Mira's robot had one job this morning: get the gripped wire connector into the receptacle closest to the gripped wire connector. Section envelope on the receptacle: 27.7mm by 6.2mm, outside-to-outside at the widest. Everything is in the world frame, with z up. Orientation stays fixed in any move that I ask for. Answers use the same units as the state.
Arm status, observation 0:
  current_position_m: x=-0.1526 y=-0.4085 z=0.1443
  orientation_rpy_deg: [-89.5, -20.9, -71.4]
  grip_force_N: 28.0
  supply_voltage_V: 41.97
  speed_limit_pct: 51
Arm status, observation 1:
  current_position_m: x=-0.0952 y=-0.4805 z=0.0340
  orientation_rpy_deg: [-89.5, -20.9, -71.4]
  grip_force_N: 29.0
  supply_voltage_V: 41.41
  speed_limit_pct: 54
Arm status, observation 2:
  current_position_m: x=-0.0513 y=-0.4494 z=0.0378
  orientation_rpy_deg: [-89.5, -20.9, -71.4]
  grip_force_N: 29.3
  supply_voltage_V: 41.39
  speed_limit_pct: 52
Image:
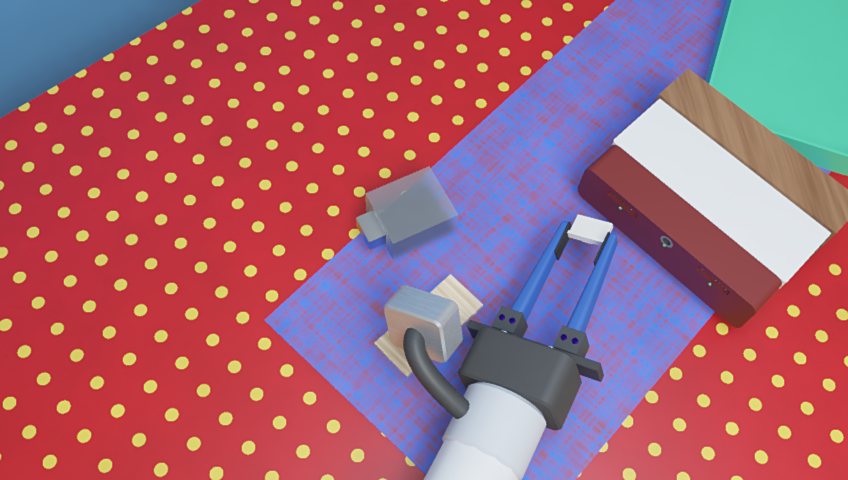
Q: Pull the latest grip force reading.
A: 29.3 N
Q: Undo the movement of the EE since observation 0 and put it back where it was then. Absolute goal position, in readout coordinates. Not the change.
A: x=-0.1526 y=-0.4085 z=0.1443
